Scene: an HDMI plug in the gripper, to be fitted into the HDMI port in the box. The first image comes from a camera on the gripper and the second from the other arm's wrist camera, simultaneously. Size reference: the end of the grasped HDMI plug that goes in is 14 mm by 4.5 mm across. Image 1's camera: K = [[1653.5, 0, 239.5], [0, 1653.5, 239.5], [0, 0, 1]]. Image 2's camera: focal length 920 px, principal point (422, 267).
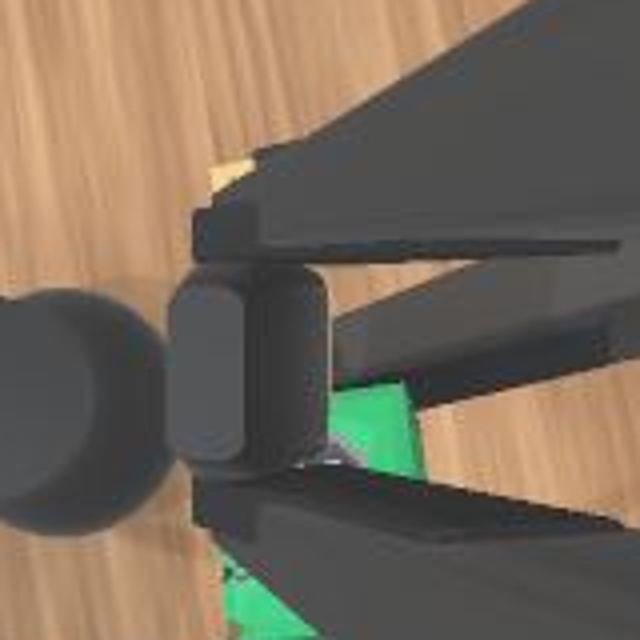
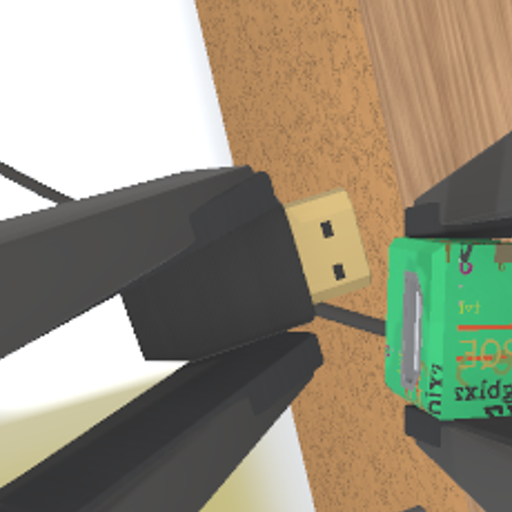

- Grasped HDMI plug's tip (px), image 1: (310, 360)
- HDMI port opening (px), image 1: (336, 515)
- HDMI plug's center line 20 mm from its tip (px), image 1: (249, 367)
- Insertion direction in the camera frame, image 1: [0.22, 0.37, 0.90]
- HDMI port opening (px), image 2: (411, 331)
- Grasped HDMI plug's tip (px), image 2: (359, 237)
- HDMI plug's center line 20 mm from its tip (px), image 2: (217, 282)
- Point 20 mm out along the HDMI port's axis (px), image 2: (272, 334)
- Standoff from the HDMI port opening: 8.3 mm
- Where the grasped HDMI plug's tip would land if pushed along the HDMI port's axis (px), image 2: (415, 238)
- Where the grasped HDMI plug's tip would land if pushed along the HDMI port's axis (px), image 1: (325, 385)
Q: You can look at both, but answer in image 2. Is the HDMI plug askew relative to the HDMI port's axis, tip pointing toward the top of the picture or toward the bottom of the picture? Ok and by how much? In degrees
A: 18° up
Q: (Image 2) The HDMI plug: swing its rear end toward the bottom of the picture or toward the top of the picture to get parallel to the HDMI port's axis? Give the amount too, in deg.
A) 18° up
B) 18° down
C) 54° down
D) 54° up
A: A
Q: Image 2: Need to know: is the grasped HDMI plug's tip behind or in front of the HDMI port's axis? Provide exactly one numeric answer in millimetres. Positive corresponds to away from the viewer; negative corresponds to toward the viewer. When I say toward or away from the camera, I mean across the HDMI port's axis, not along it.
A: -1.4
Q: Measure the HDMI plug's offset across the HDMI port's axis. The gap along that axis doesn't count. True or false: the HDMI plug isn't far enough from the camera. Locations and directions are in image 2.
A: True
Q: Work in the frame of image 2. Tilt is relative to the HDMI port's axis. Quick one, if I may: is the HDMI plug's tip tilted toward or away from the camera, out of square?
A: Toward
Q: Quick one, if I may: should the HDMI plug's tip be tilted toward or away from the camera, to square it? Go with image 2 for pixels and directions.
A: Away
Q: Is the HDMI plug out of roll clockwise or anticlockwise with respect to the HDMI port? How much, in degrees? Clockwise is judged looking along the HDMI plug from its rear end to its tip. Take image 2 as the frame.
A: 10° clockwise
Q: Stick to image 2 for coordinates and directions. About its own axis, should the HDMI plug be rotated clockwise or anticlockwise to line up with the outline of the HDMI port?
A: Anticlockwise
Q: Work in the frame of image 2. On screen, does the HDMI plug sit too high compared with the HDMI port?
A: Yes
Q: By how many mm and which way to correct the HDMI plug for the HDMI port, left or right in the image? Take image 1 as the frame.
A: 0.9 mm right
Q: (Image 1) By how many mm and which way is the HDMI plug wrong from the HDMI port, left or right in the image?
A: 0.9 mm left
